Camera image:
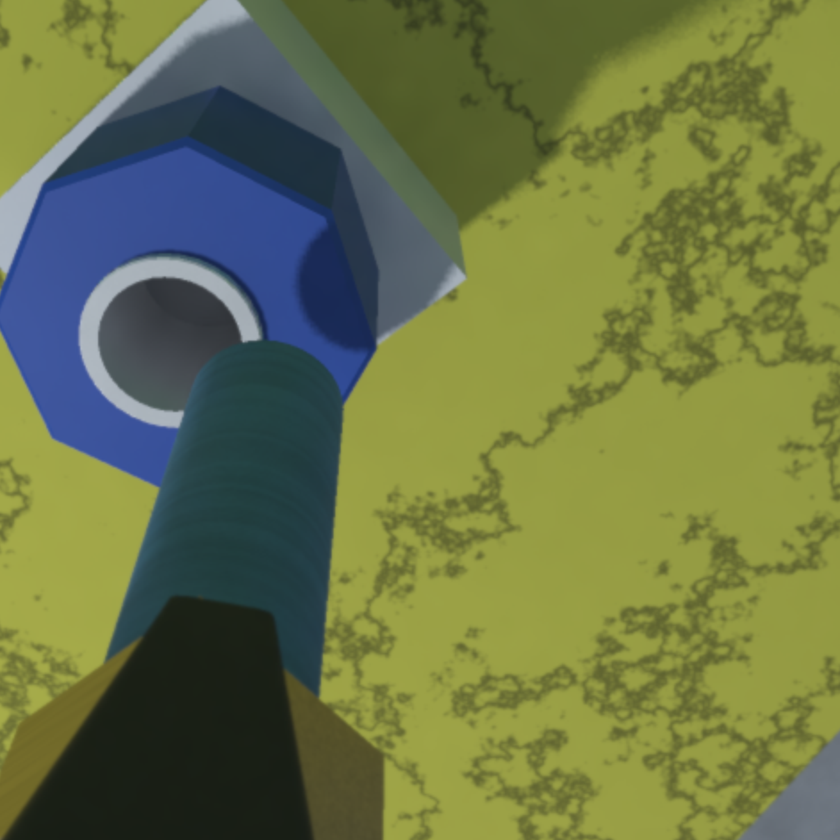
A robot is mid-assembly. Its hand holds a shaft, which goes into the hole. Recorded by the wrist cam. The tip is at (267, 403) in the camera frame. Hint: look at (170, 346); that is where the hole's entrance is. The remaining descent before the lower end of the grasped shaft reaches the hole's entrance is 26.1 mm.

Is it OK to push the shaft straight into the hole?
No. Tilt the shaft's tail end 3° to the near side, pivoting on its tip. Move the shaft 20.6 mm left and 7.6 mm to the far side. Then slide it straight in.

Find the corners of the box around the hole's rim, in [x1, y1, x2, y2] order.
[98, 277, 242, 411]

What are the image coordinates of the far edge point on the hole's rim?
(152, 407)

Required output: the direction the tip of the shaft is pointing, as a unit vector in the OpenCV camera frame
[0.08, -0.53, 0.84]

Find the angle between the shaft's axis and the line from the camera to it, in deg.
30

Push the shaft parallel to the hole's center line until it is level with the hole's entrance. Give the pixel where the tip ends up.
(279, 344)
